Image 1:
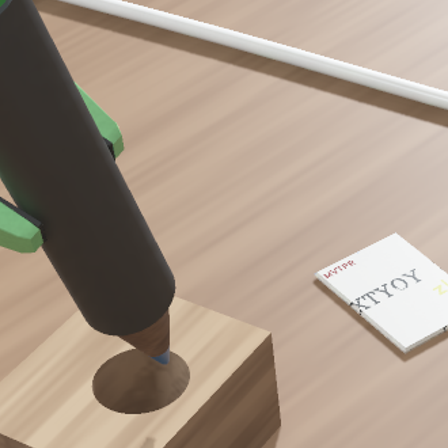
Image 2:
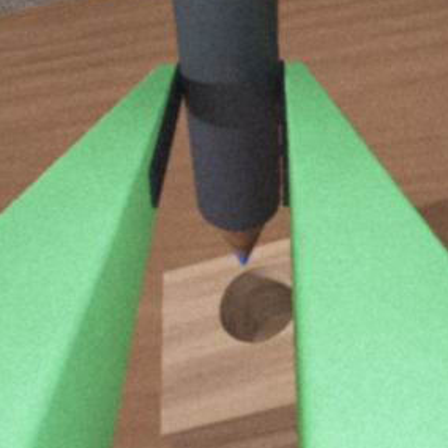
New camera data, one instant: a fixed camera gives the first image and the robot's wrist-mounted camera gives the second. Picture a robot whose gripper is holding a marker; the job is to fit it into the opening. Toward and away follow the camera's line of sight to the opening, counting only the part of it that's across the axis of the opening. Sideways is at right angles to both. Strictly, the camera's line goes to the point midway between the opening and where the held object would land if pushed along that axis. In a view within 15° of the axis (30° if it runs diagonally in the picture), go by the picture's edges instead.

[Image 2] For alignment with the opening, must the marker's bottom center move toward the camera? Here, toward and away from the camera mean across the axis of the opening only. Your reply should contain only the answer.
Yes

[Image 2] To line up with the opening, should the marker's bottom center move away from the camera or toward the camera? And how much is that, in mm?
Toward, 5.9 mm

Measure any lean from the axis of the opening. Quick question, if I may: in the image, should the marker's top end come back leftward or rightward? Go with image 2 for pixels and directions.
It should come back 16° leftward.

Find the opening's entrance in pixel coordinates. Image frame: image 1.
(141, 379)

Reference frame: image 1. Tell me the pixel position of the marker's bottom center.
(165, 360)

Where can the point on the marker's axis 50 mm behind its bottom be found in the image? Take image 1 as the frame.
(75, 200)

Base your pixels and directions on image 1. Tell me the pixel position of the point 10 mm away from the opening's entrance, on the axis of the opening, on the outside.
(134, 340)

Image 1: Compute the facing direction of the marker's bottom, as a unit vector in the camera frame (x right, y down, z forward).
[0.16, 0.60, 0.78]

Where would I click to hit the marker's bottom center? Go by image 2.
(243, 261)

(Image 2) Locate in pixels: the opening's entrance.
(258, 302)

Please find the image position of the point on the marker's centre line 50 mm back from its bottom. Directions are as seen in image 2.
(231, 96)

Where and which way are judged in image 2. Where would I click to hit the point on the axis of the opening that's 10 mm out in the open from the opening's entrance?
(243, 278)

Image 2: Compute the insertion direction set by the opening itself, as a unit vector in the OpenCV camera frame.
[0.33, 0.72, 0.60]

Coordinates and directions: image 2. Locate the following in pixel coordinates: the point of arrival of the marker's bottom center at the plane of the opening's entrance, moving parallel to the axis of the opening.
(253, 278)

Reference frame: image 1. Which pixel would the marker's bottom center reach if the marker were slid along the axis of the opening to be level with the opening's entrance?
(169, 388)

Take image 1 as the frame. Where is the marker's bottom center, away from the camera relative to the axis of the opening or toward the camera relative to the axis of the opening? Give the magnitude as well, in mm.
Toward, 3.8 mm

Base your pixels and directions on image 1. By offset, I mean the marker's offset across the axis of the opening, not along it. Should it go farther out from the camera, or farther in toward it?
Farther out from the camera, 3.8 mm.
